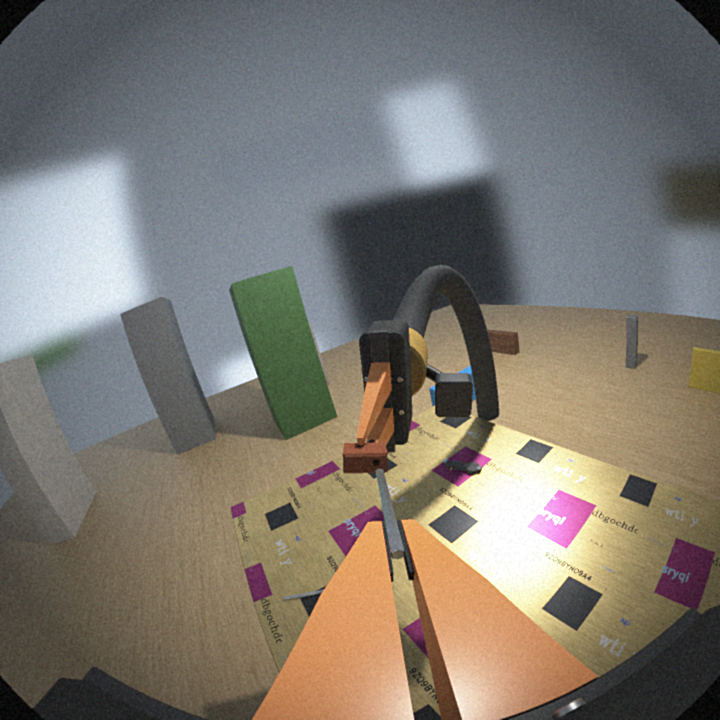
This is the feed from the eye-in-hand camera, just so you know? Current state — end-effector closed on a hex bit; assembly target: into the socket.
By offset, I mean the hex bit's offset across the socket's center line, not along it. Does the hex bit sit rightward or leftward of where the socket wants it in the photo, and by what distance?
Rightward, 1 mm
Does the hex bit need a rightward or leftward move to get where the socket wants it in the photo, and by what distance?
Leftward, 1 mm
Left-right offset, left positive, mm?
-1 mm
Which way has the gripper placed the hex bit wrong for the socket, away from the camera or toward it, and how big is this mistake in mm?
Toward the camera, 4 mm.
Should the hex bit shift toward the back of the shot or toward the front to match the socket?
Toward the back
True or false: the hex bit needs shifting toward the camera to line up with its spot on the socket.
False
